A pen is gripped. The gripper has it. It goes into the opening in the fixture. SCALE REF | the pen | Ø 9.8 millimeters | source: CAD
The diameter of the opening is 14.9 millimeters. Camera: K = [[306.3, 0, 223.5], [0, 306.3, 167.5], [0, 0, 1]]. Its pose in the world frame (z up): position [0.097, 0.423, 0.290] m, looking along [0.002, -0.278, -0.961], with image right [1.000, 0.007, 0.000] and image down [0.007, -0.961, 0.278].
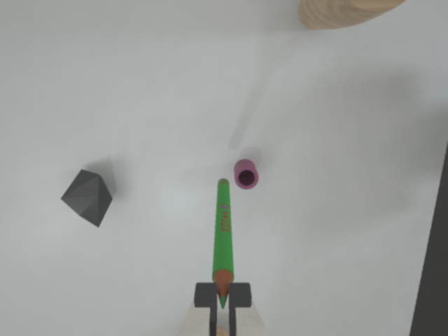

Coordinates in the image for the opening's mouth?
(246, 178)
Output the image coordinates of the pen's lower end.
(223, 183)
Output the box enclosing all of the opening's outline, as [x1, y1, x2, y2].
[238, 170, 254, 186]
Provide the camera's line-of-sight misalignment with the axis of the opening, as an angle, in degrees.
19°
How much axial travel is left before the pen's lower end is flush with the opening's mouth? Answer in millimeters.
Hard to tell at this size: about 4 to 33 mm. A closer look would help.
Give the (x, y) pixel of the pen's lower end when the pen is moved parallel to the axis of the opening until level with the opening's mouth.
(223, 176)
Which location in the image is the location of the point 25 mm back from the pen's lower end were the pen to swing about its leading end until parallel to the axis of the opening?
(223, 194)
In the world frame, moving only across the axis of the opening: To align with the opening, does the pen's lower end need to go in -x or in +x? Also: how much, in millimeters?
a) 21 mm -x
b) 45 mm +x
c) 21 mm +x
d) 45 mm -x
c
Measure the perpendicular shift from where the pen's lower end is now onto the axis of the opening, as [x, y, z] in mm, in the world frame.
[20.9, -1.6, 0.0]
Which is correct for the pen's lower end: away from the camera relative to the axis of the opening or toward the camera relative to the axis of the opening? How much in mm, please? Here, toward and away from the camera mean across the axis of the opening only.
toward, 4 mm
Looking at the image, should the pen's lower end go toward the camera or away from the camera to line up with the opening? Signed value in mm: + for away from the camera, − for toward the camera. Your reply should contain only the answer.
4
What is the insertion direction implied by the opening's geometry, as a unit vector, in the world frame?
[0.00, 0.00, -1.00]
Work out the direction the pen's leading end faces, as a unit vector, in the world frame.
[0.00, 0.00, -1.00]
